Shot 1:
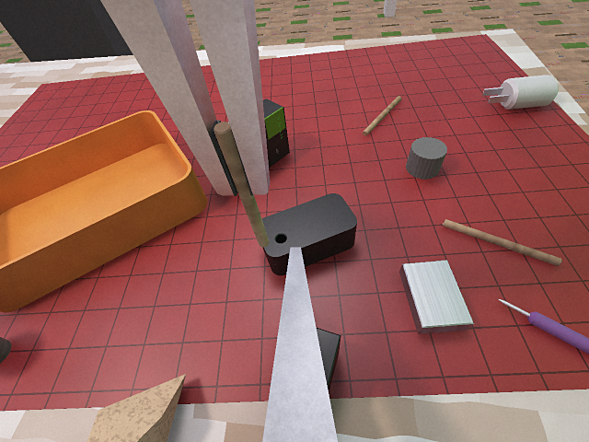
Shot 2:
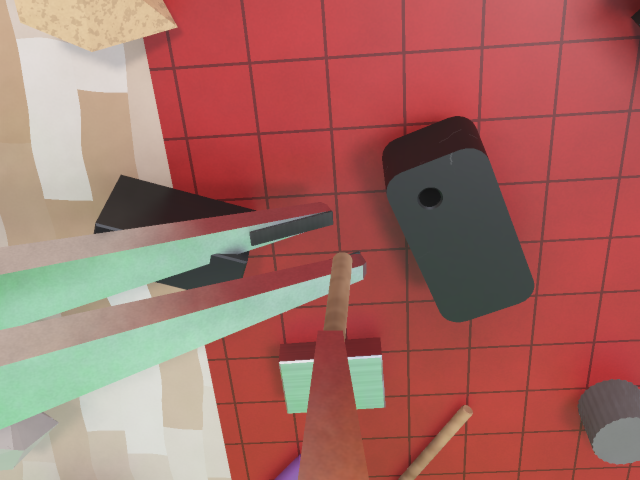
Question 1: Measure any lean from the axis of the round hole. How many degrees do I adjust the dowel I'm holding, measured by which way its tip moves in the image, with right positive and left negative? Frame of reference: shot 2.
-4°
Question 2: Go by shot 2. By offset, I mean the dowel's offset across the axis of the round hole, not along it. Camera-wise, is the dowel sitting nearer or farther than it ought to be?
nearer
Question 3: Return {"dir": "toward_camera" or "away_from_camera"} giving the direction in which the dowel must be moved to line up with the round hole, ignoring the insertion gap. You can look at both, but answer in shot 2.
{"dir": "away_from_camera"}
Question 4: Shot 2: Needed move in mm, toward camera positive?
-5.7 mm
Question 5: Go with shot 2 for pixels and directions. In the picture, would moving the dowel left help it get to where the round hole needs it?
No
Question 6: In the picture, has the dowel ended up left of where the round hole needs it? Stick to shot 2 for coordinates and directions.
Yes
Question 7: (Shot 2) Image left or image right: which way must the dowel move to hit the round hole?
Image right
